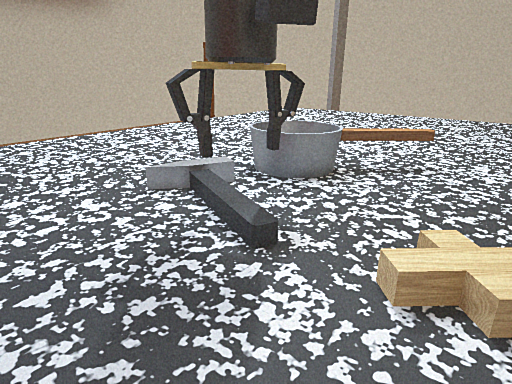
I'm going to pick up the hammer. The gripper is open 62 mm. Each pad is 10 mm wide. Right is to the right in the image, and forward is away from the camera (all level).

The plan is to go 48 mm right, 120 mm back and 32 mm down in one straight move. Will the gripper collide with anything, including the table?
No.
